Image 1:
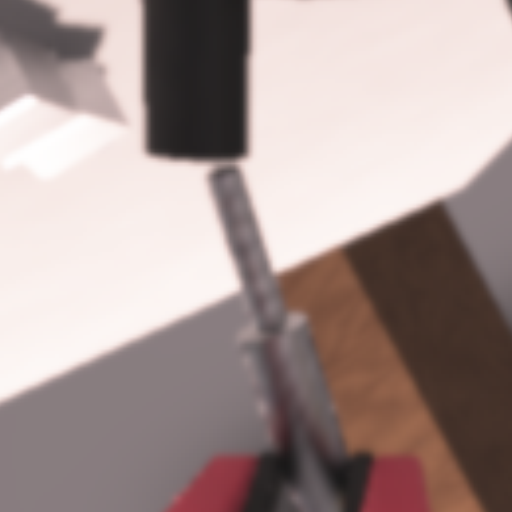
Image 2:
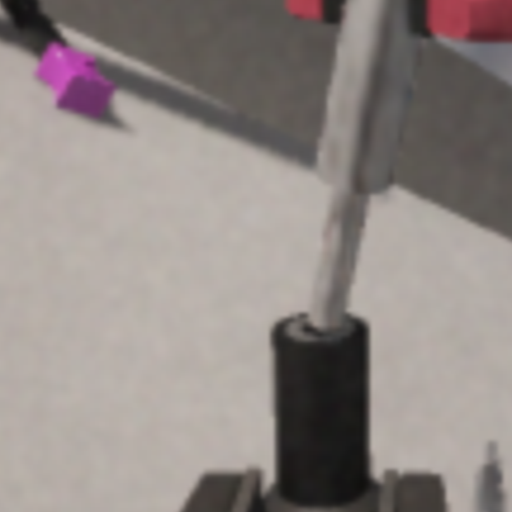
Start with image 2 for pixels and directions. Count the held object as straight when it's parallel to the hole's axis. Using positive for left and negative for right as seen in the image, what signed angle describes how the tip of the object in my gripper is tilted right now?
10°
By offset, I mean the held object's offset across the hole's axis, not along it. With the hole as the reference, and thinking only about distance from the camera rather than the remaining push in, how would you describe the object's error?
Closer to the camera than the target
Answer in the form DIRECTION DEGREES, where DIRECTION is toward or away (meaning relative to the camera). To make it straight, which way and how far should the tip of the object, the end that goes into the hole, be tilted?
toward 14
